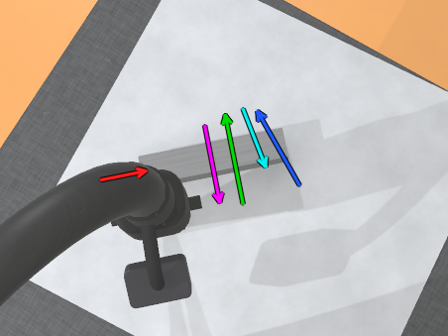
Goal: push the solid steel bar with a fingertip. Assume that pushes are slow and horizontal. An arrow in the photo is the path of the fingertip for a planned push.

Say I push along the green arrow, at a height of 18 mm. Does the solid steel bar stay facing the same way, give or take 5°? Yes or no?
No
